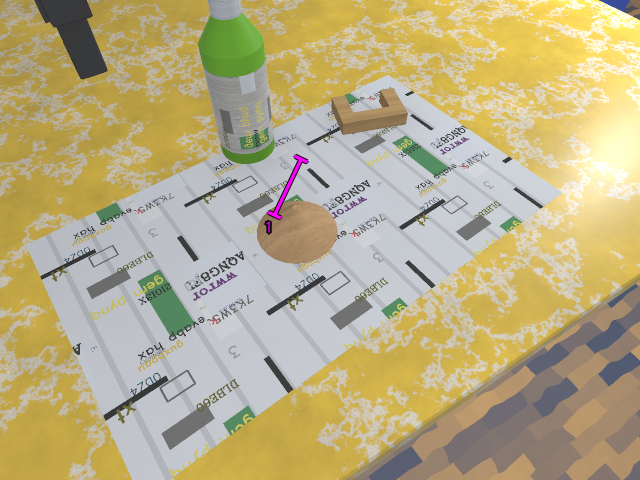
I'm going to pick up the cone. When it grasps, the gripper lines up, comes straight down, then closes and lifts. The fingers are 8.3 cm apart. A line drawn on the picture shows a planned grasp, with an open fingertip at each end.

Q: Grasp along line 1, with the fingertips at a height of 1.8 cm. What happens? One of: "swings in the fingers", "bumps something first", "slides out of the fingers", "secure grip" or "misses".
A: bumps something first
